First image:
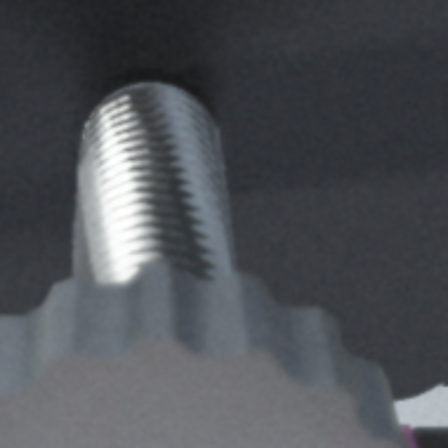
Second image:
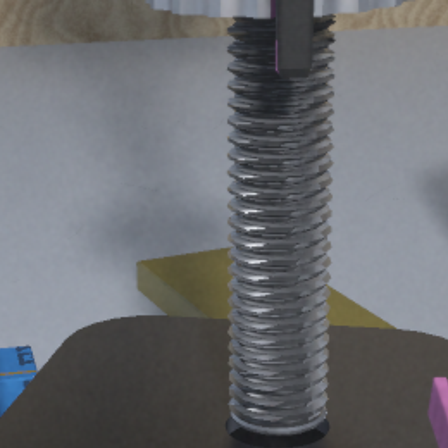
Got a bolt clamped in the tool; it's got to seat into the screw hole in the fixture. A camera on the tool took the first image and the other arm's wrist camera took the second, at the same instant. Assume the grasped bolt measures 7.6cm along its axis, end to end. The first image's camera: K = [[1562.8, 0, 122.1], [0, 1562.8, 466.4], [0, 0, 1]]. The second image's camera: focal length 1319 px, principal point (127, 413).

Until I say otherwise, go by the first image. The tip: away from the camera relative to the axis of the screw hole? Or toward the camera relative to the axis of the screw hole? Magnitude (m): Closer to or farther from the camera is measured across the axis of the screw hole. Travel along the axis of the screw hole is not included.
0.0001 m away
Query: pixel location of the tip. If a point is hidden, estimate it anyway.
(149, 146)
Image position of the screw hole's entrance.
(146, 140)
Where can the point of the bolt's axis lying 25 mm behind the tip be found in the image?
(153, 247)
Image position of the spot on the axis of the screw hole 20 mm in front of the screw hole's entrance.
(148, 218)
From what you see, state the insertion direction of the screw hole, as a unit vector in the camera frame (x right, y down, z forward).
[0.00, -0.57, 0.82]
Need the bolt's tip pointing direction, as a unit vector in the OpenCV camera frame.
[0.00, -0.57, 0.82]
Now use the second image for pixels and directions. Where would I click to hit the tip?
(277, 416)
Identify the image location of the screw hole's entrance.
(277, 425)
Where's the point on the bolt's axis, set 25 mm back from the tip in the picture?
(279, 269)
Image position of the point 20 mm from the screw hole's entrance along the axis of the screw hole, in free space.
(278, 309)
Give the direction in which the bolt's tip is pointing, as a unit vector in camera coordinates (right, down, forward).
[0.04, 0.91, 0.42]
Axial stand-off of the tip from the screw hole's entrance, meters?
0.0015 m
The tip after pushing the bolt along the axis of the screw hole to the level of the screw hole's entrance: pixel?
(277, 424)
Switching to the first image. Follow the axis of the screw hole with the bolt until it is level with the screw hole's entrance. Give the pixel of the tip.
(149, 140)
